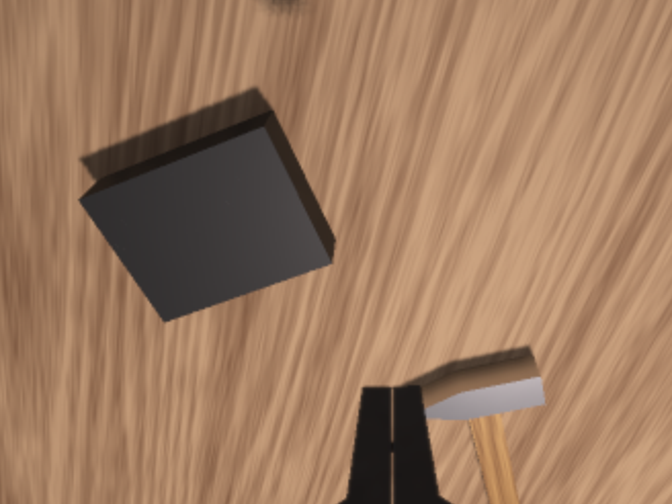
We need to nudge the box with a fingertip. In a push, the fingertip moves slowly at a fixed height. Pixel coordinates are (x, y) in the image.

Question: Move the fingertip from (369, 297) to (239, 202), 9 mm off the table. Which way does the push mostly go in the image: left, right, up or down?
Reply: left

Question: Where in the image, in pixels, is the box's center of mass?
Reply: (216, 221)

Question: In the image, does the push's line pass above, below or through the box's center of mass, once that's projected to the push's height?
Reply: Above it

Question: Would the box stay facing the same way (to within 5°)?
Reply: No.
